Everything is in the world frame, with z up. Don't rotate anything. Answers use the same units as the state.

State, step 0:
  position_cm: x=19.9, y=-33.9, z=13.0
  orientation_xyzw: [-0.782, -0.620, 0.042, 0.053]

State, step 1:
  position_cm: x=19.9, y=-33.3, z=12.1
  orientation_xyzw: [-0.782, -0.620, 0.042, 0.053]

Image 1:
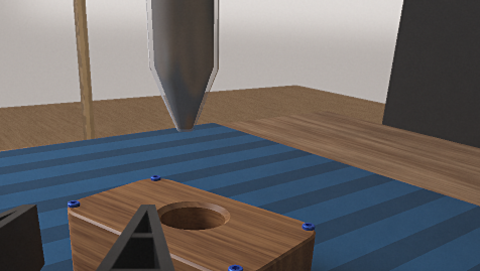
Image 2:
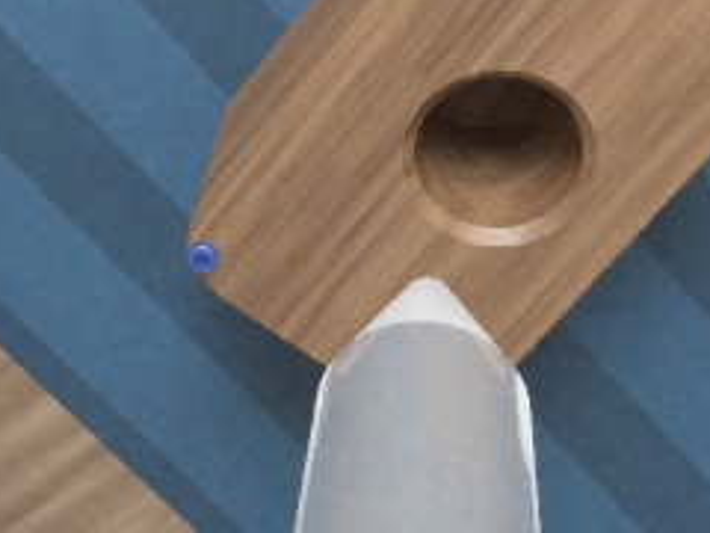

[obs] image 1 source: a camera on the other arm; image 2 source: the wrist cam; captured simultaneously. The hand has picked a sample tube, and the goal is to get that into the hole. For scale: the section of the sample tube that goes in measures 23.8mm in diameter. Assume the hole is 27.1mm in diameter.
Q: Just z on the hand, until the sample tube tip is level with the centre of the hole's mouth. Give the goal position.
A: x=19.9, y=-33.3, z=8.3

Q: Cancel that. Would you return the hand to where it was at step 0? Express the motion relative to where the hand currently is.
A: x=0.0, y=-0.6, z=0.9
